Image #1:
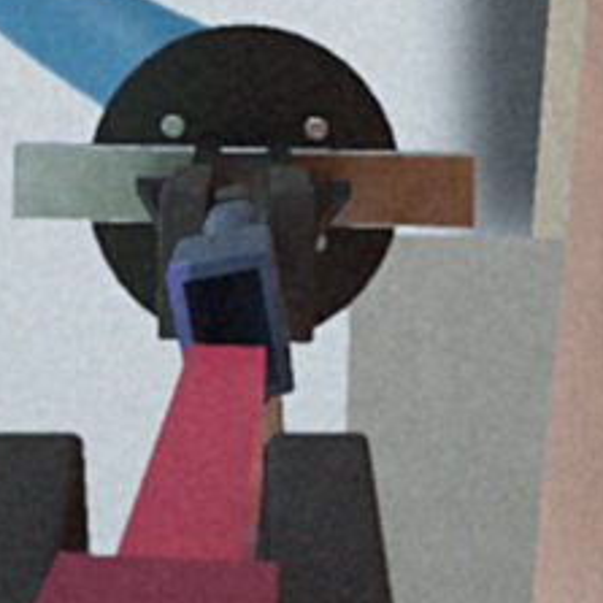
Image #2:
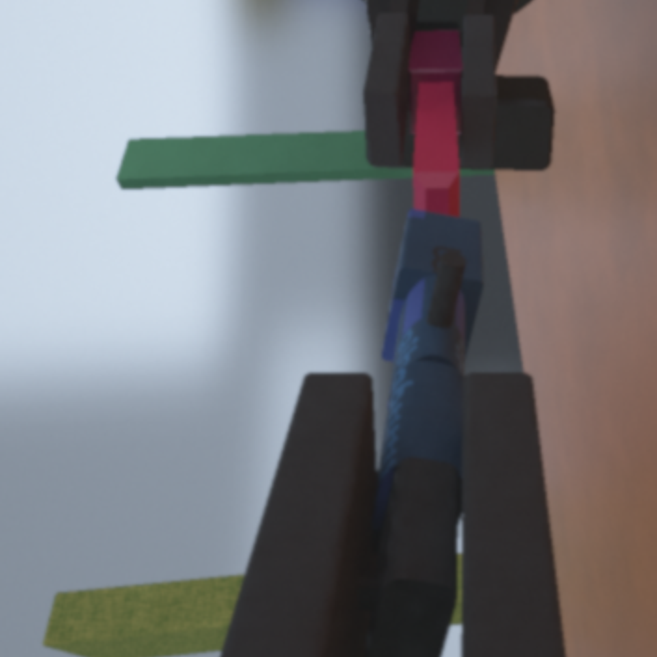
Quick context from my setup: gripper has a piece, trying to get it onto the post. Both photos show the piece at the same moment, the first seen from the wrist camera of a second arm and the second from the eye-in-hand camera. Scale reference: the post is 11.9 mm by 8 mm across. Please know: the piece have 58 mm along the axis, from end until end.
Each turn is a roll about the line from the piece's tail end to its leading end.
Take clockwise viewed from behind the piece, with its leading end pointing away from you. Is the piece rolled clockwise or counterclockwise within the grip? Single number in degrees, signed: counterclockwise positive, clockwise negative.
-12
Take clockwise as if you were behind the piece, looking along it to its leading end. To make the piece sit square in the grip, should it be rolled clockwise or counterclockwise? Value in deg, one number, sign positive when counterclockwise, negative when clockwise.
12
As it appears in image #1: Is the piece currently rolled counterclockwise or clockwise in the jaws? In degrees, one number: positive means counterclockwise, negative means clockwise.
12
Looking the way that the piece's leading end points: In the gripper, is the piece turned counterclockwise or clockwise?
Clockwise
